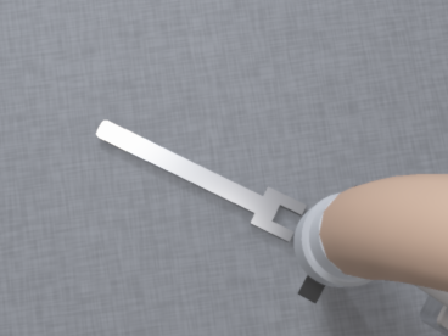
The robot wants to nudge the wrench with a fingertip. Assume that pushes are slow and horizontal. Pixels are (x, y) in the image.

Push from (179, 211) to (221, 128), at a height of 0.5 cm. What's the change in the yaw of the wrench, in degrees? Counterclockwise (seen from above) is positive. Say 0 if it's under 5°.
-33

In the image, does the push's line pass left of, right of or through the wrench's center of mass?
Left of it

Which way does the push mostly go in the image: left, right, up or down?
up
